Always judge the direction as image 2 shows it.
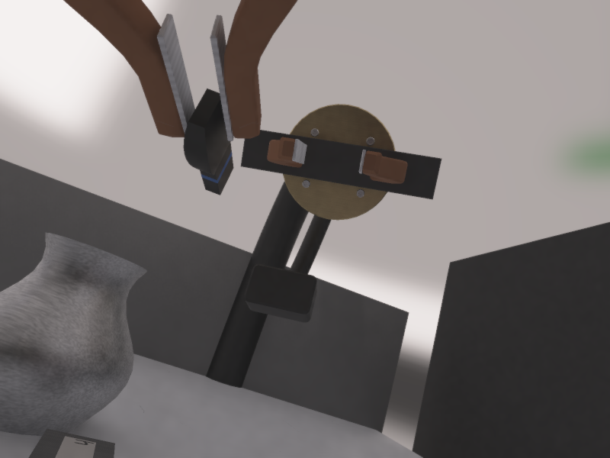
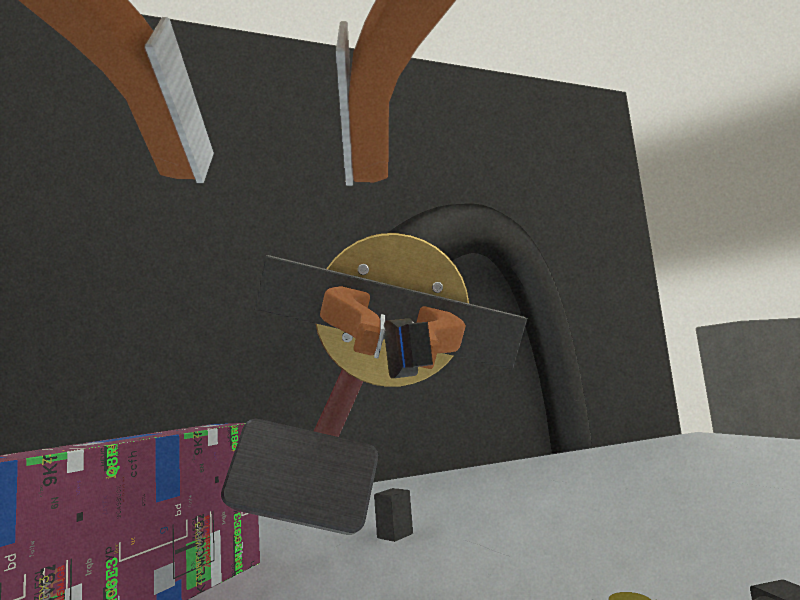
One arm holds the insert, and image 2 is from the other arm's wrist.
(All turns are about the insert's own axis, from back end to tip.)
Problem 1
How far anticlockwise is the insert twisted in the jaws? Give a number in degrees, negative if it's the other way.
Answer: 20
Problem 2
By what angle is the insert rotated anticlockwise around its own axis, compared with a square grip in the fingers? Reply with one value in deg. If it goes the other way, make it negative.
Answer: 20
